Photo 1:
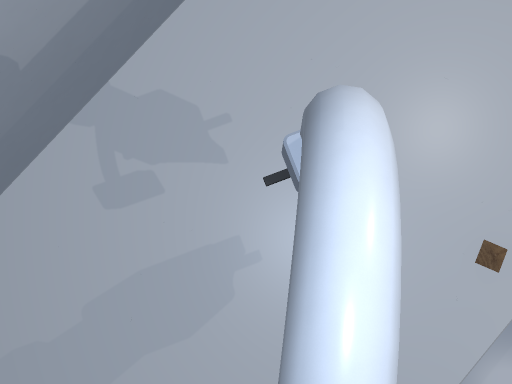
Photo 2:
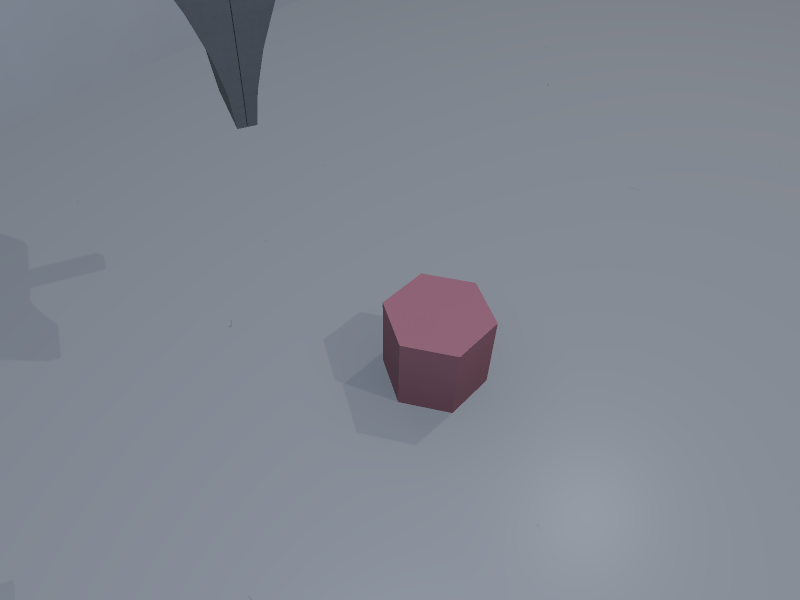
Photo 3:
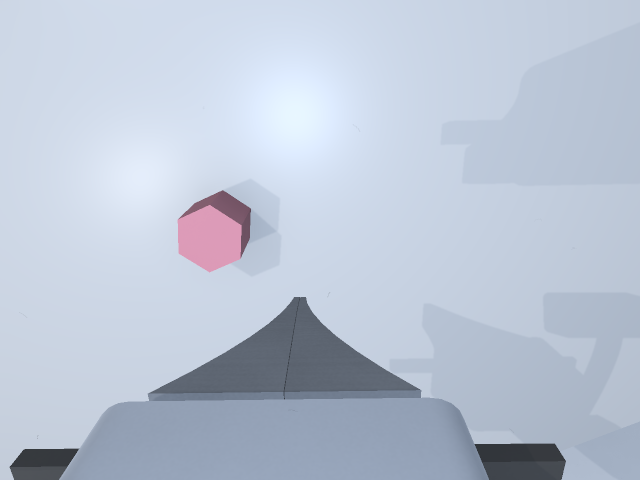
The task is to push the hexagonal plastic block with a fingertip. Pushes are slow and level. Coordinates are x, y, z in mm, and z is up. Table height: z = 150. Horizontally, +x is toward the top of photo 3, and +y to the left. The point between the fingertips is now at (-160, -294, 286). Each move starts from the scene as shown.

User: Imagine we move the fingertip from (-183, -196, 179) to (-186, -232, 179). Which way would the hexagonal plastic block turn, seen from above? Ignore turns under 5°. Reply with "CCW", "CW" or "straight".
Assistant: CCW

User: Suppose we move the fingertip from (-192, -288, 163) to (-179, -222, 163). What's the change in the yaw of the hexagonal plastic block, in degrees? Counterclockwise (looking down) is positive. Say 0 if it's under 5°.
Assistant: -27

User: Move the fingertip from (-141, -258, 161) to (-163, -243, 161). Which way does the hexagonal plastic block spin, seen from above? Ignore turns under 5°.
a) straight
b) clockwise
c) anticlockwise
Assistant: b

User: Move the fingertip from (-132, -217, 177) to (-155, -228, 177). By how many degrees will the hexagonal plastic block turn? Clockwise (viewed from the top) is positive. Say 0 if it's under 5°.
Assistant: 0
